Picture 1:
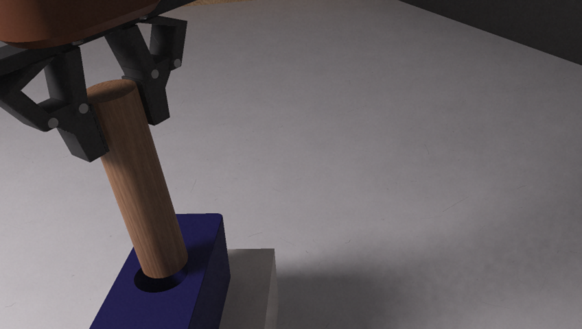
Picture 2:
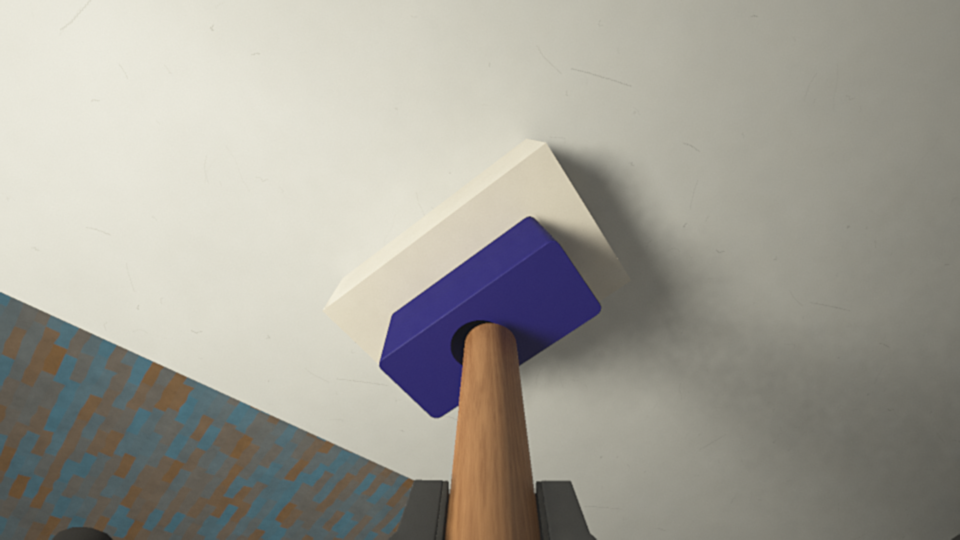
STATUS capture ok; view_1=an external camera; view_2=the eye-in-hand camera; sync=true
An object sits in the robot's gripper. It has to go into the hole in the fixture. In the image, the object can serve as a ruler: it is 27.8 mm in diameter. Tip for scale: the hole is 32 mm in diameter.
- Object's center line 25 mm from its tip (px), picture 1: (154, 229)
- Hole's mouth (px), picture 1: (161, 274)
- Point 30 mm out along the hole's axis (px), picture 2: (484, 379)
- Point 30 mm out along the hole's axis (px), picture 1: (152, 233)

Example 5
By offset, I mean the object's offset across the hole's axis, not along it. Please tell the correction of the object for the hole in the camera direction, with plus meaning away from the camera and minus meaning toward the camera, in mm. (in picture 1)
-5.2 mm

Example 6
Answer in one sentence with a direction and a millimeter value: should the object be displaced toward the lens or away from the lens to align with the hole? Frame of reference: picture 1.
It should be displaced 5.2 mm toward the lens.
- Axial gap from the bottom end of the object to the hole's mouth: 4.8 mm

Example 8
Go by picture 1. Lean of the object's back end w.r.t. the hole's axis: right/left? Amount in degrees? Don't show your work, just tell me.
5.4° left

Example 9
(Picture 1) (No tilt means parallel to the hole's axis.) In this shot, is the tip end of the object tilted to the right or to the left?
It's tilted to the right.

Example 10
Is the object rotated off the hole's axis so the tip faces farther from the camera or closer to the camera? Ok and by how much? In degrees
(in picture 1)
3.7° farther

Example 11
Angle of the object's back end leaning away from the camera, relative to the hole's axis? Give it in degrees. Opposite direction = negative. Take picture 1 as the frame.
-3.7
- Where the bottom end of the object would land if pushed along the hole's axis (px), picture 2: (489, 340)
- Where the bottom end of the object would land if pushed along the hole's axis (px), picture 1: (166, 267)
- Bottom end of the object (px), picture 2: (490, 345)
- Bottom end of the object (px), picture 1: (165, 261)
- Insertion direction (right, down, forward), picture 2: [-0.09, -0.36, 0.93]
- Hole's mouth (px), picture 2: (479, 345)
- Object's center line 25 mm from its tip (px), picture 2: (491, 374)
